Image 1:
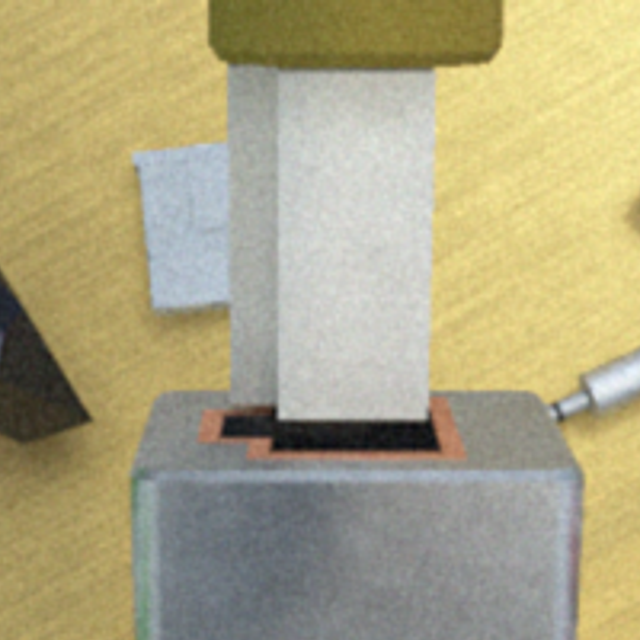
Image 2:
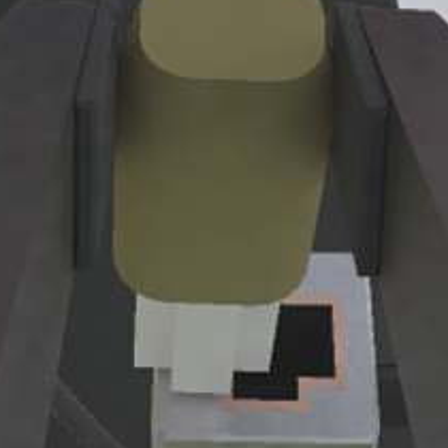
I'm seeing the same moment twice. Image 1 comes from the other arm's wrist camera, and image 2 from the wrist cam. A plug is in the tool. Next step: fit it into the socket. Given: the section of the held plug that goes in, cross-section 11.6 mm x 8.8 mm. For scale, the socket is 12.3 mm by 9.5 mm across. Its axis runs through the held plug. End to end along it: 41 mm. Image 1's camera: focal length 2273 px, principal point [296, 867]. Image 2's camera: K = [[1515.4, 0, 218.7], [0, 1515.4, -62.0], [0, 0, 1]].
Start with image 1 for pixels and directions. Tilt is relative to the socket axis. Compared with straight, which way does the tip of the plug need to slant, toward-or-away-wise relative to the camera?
Toward the camera

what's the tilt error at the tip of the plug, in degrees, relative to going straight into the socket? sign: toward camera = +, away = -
-2°

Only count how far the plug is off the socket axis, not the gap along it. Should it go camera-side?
Yes.

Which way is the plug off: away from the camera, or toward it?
away
